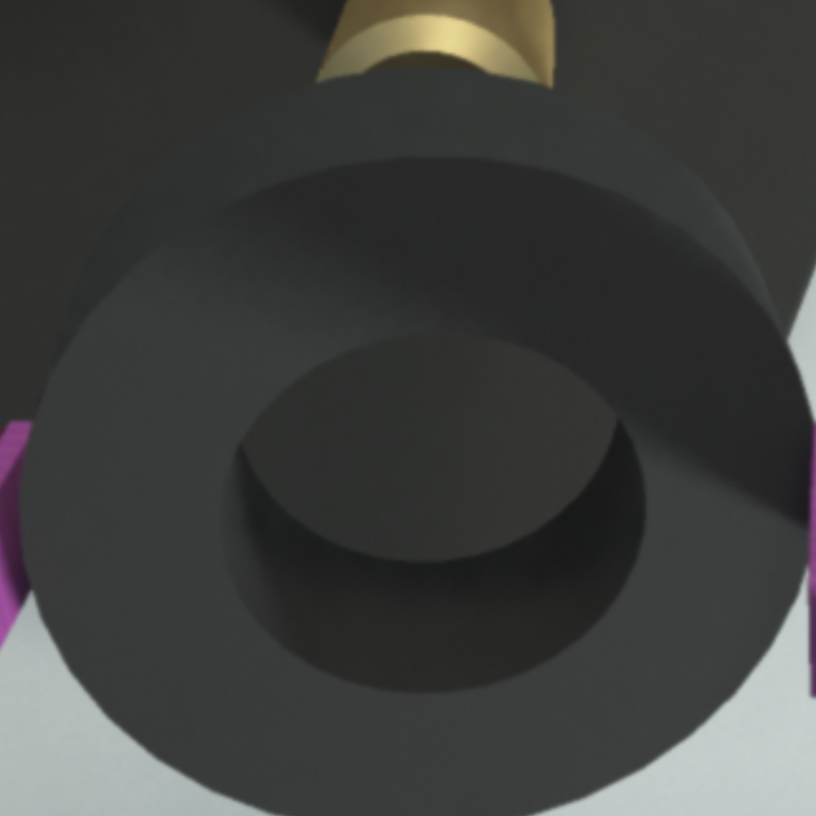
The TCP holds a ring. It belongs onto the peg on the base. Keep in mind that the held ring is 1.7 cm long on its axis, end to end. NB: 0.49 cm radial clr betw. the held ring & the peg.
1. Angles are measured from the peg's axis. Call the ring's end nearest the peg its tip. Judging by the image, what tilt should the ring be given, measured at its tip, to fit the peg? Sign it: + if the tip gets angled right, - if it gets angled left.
5.1°

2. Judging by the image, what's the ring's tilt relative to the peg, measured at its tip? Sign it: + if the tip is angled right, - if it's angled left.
-5.1°

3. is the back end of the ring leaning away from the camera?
yes

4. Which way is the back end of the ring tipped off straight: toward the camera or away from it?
The back end is tipped away from the camera.

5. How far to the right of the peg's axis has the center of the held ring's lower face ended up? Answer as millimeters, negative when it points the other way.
3.1

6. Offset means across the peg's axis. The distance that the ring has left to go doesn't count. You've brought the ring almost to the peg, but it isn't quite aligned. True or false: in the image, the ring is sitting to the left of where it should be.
False

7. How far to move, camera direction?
17.6 mm toward the camera.

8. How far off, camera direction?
17.6 mm too far from the camera.

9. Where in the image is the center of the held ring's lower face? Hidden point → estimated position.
[431, 400]

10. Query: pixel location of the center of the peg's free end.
[428, 141]

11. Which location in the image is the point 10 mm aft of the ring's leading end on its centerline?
[435, 469]

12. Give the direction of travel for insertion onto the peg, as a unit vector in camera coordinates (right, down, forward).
[-0.14, -0.38, 0.92]

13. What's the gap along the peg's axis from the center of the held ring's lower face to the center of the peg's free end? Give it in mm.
5.9 mm

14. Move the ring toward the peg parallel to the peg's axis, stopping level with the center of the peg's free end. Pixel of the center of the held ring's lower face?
[436, 367]

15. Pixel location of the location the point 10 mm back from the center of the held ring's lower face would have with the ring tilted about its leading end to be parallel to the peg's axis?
[422, 463]

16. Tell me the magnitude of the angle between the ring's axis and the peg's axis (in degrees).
5.5
